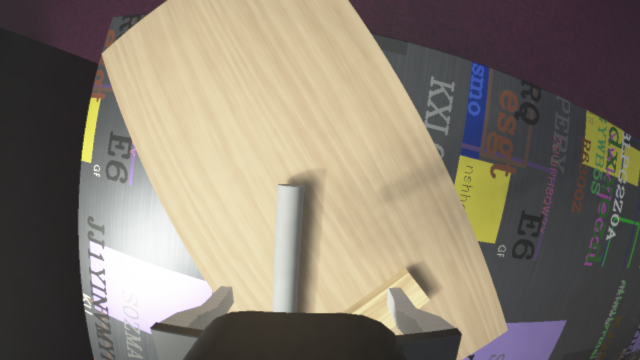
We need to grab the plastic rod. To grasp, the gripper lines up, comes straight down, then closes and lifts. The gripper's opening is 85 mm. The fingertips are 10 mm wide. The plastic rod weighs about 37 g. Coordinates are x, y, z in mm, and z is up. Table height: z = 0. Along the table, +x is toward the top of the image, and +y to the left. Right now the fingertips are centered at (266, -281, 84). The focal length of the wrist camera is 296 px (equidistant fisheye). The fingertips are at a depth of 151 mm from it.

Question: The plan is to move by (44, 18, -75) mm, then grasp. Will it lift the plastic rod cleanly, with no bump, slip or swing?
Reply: Yes

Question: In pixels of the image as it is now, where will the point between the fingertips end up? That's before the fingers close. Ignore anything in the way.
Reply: (290, 198)

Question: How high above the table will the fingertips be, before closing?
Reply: 9 mm
